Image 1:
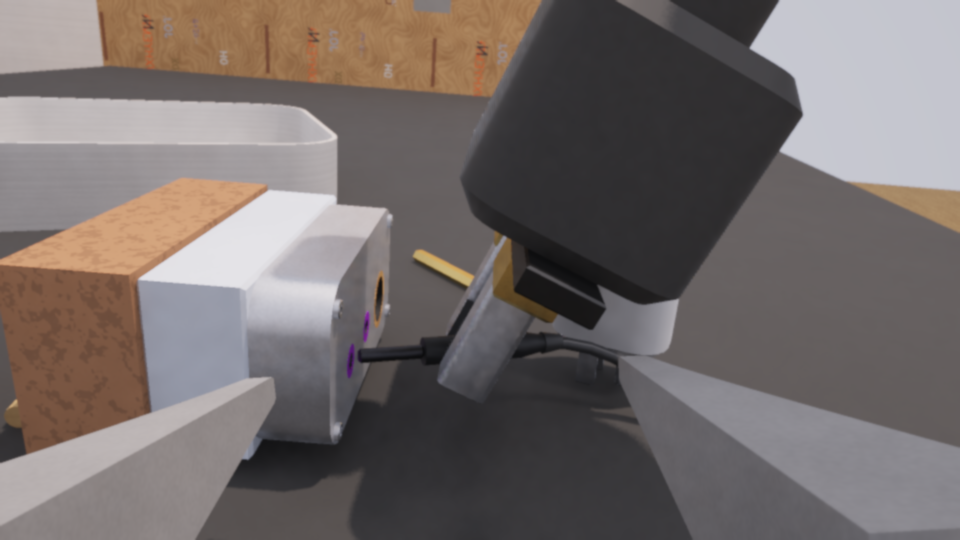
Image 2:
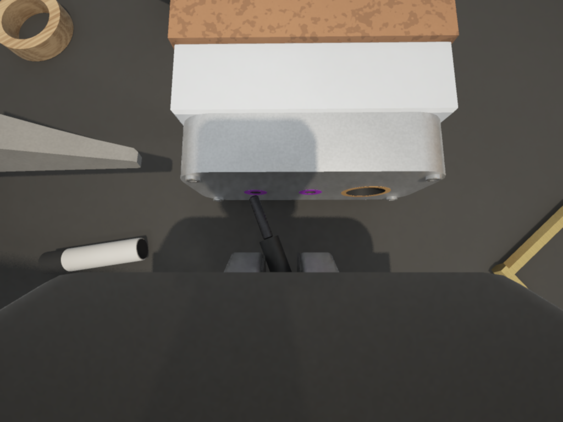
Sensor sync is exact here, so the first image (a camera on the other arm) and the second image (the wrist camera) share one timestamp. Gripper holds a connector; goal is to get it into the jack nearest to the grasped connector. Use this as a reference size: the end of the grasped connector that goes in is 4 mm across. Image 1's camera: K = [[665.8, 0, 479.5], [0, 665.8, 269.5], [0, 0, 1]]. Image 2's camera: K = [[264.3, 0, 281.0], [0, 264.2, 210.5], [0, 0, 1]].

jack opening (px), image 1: (350, 360)
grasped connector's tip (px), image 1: (358, 356)
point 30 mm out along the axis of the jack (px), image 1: (460, 369)
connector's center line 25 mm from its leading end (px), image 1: (447, 349)
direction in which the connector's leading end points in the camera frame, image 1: [-0.94, 0.03, -0.33]
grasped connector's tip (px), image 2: (253, 196)
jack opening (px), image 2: (255, 192)
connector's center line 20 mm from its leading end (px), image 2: (270, 243)
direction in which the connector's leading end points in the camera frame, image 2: [-0.35, -0.93, 0.13]
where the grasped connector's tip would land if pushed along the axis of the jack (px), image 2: (253, 191)
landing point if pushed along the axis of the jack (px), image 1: (350, 355)

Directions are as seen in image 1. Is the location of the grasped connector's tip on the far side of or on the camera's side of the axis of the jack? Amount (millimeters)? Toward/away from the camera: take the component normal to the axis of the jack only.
1.6 mm to the camera's side

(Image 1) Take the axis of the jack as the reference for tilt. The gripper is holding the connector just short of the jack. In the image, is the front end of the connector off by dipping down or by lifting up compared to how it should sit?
down

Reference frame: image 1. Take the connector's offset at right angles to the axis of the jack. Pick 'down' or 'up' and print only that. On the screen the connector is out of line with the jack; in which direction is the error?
up

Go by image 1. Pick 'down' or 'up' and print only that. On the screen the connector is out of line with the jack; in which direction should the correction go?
down

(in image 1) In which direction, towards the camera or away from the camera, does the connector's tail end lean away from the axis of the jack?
away
